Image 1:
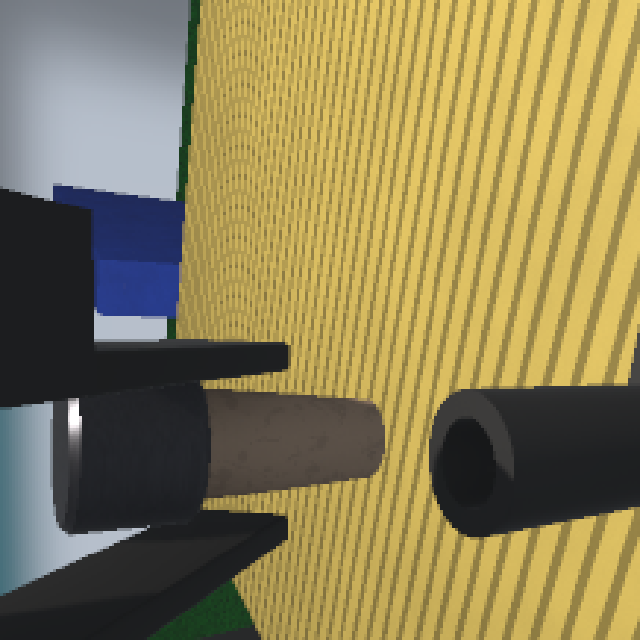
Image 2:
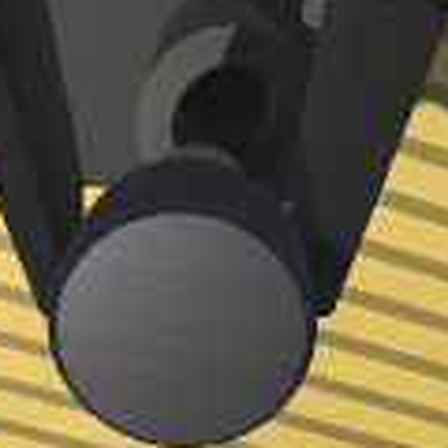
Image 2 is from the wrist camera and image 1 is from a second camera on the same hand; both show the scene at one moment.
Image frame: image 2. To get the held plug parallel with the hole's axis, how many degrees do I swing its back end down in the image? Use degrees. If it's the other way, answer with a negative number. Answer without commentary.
0
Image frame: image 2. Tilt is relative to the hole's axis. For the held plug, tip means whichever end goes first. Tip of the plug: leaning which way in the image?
Right
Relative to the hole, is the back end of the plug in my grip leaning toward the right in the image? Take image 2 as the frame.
No
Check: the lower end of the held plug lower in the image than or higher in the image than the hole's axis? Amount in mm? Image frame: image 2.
Lower, 5.1 mm
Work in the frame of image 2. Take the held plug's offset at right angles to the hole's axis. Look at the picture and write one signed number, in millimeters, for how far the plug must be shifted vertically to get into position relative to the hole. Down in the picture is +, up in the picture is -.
-5.1 mm
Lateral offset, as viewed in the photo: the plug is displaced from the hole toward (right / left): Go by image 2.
Left
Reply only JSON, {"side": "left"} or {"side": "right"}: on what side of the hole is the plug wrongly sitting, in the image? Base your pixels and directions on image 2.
{"side": "left"}
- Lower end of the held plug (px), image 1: (366, 438)
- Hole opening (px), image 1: (467, 463)
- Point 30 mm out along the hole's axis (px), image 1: (305, 481)
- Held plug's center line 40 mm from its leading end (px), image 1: (91, 448)
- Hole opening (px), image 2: (231, 128)
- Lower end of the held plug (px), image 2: (196, 197)
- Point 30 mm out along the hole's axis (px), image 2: (242, 181)
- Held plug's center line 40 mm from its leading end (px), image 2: (182, 320)
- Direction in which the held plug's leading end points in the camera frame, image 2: [0.04, -0.47, 0.88]
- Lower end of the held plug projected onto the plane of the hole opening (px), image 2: (195, 166)
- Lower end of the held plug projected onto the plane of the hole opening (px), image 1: (452, 431)
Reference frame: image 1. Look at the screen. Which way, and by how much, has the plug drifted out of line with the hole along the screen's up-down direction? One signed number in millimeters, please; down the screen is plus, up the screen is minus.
-5.9 mm
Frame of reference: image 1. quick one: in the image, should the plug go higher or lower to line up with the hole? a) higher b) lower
b
